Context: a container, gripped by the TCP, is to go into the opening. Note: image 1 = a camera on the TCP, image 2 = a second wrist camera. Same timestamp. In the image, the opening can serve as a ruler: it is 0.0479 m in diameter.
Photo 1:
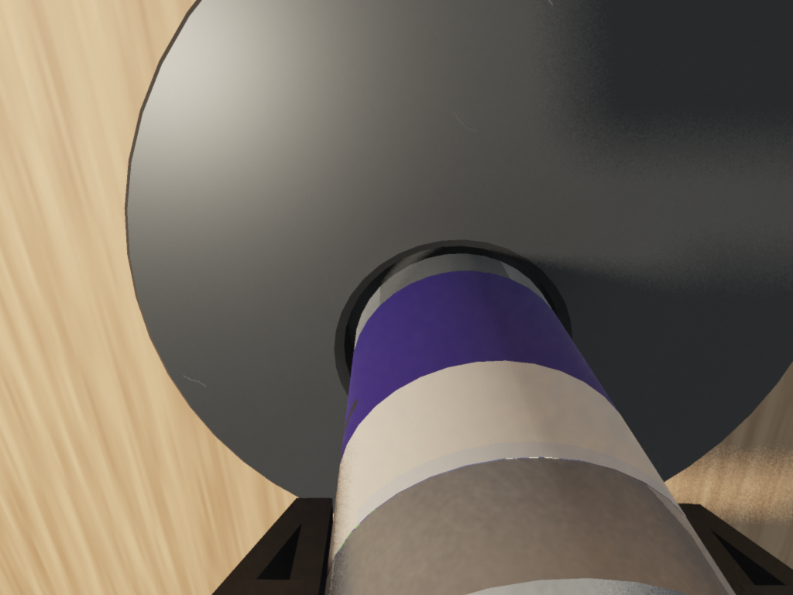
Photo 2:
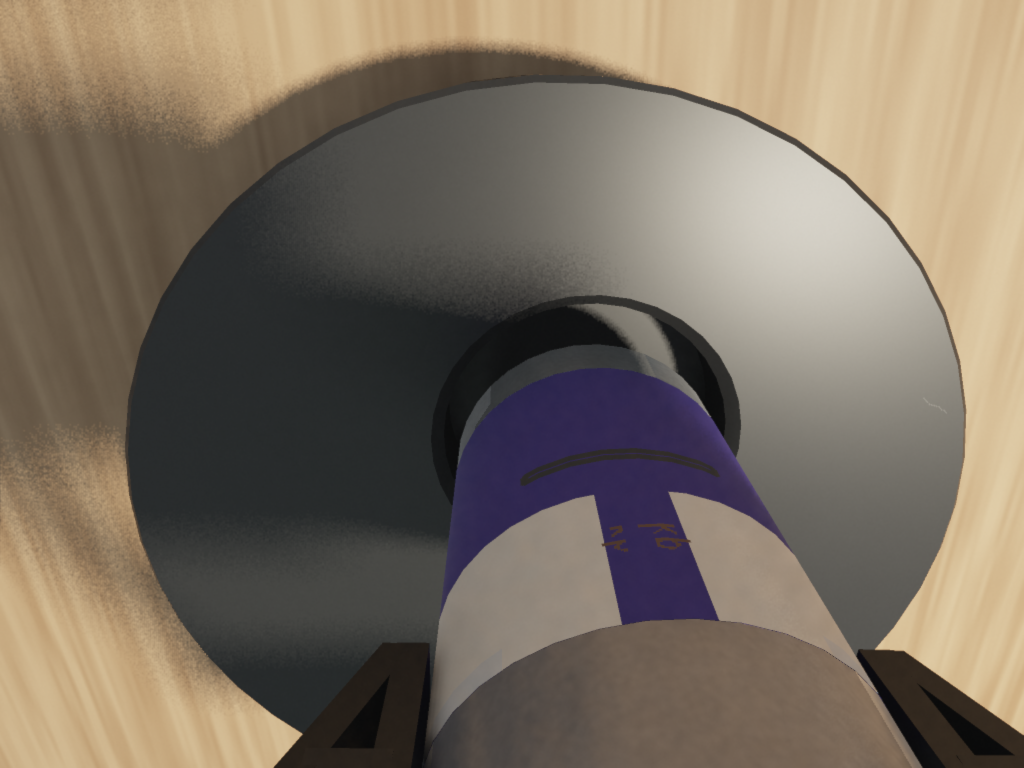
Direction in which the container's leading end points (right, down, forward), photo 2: [-0.01, -0.41, 0.91]
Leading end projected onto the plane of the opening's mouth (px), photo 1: [453, 342]
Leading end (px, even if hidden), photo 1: [453, 343]
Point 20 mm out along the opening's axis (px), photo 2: [601, 513]

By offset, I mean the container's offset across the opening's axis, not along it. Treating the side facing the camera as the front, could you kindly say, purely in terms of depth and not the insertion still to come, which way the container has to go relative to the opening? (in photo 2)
Toward the front

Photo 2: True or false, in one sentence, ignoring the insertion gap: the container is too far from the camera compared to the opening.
True, it is too far from the camera.
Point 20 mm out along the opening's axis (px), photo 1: [464, 408]
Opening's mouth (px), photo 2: [585, 444]
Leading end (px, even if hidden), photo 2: [584, 457]
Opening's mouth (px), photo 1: [453, 353]
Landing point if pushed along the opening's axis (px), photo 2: [584, 457]

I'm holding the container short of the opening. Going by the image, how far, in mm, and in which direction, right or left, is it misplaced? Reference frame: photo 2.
0.6 mm, left
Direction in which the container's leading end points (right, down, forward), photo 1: [-0.01, -0.41, 0.91]
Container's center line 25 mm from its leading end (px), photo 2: [604, 551]
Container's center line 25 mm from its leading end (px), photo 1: [469, 414]
